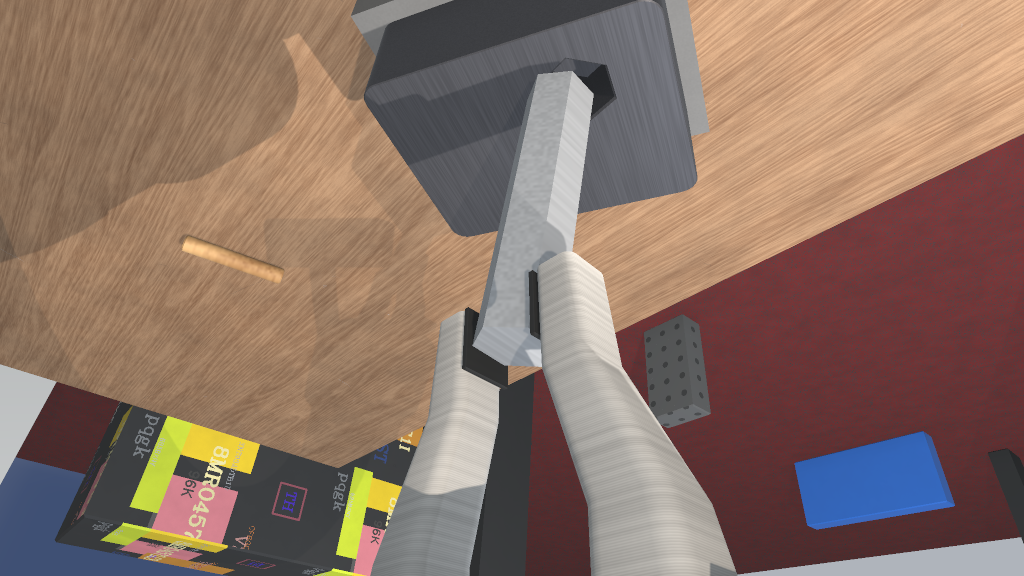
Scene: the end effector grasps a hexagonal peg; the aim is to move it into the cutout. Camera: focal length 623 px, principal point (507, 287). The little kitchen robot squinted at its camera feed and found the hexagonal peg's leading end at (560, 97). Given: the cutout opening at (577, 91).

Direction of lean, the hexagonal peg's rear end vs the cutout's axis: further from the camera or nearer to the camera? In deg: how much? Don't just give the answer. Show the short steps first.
If it were straight, the hexagonal peg would be seen about 37° from end-on
It's seen about 39° from end-on
Its rear end leans 39 - 37 = 2° further from the camera, so its tip points nearer to the camera
=> 2° further
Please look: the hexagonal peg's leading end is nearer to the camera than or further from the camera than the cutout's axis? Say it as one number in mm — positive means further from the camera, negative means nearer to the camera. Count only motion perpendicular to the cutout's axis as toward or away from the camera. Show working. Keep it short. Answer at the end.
Tip at (560, 97), cutout at (577, 91)
Gap along the axis ≈ 6.0 mm
Pushed straight in, it lands at (560, 83)
Its miss has a component of 8.1 px nearer to the camera
Scale that way ≈ 2.97 px/mm
Offset = 8.1 / 2.97 = 2.7 mm
=> -2.7
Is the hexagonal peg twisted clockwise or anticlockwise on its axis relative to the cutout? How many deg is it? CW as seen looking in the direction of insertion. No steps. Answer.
22° anticlockwise
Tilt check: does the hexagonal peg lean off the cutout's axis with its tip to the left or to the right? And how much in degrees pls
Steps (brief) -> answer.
Tip at (560, 97)
50 mm back along its center line: (534, 236)
If it were straight, that would be at (556, 233)
The difference has a component of 21.5 px to the left
At about 4.31 px/mm, that's 21.5 / 4.31 = 5.0 mm
Its rear end leans asin(5.0 / 50) = 6° that way, so its tip points to the right
=> 6° right
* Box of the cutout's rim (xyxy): [541, 60, 613, 119]
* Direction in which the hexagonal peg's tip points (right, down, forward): [0.16, -0.82, 0.55]
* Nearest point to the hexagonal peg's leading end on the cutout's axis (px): (577, 105)
